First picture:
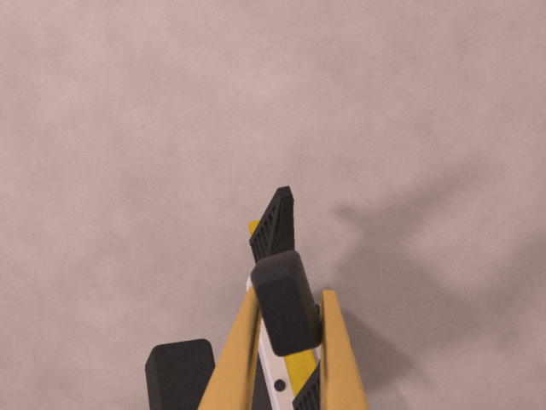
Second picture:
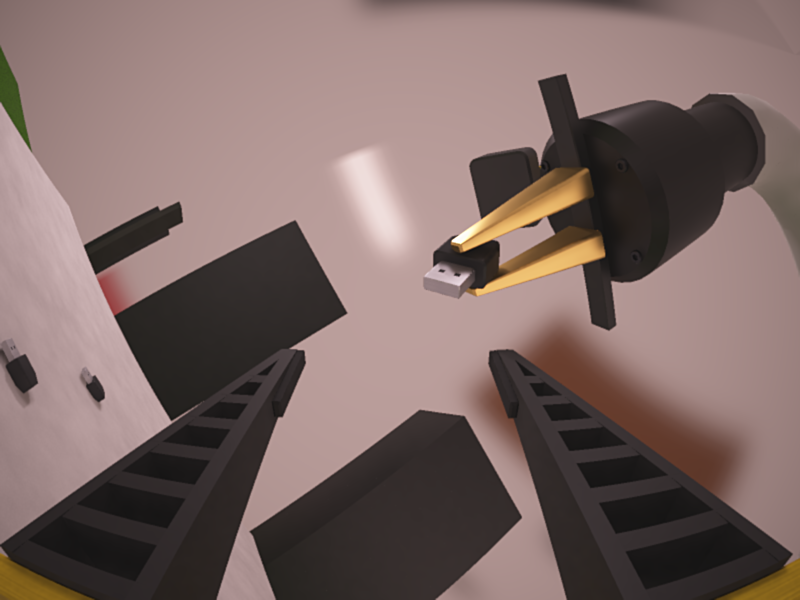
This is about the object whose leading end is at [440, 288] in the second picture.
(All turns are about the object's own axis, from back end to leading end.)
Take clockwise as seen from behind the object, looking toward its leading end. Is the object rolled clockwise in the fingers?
no
